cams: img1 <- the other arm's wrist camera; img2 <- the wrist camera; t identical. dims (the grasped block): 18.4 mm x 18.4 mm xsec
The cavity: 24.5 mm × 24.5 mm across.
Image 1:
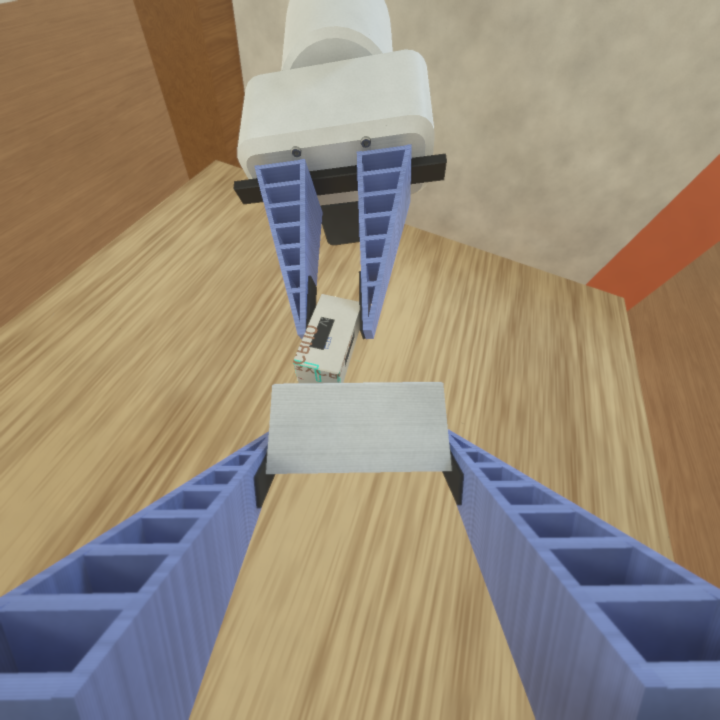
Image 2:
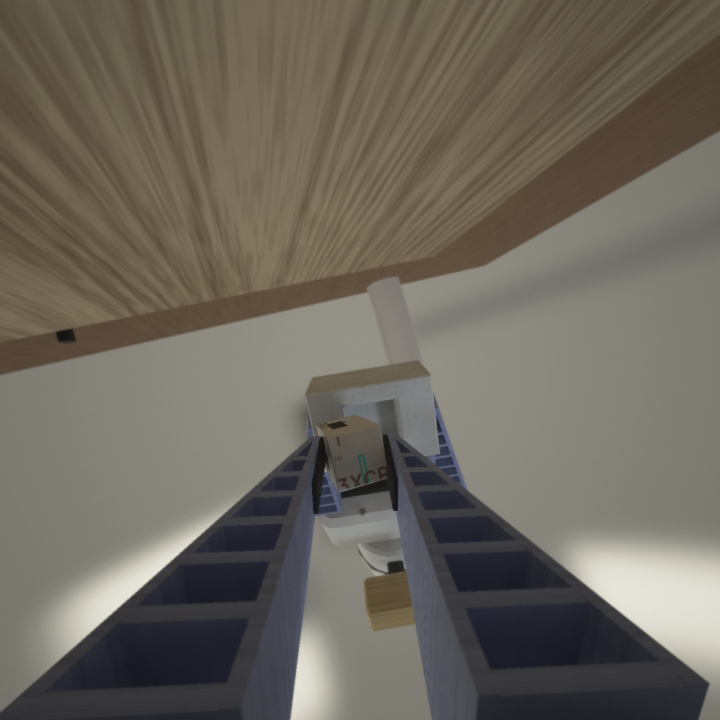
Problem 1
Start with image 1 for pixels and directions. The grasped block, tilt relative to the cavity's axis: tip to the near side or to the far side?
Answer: near side
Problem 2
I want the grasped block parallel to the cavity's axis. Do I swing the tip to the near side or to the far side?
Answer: far side
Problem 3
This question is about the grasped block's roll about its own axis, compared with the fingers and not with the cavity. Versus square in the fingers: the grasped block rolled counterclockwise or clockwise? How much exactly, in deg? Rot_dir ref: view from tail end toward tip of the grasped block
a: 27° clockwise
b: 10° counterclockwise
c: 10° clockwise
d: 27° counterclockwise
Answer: b
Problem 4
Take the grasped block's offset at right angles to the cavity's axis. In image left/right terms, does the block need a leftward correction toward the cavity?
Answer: No
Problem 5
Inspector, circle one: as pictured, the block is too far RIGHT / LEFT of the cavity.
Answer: Left
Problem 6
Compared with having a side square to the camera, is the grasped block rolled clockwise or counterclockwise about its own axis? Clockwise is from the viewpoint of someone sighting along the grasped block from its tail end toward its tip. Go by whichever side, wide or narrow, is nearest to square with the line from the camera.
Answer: clockwise
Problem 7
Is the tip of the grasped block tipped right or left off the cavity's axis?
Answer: left
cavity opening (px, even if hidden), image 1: [354, 393]
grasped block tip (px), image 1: [317, 380]
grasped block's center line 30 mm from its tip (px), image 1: [337, 324]
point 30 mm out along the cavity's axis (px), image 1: [354, 324]
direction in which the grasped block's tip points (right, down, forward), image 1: [-0.24, 0.81, -0.53]
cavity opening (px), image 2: [372, 429]
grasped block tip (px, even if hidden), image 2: [339, 439]
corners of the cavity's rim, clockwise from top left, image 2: [342, 409], [394, 400], [401, 448], [351, 456]
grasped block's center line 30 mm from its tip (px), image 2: [354, 453]
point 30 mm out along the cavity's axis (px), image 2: [377, 463]
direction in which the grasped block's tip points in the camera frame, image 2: [-0.24, 0.08, 0.97]
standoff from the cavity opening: 0.6 cm
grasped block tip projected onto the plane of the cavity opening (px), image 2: [340, 433]
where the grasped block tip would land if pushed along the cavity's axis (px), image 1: [316, 394]
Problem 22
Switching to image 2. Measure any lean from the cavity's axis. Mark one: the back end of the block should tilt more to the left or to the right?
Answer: left
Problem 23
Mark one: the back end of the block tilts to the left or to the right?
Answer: right
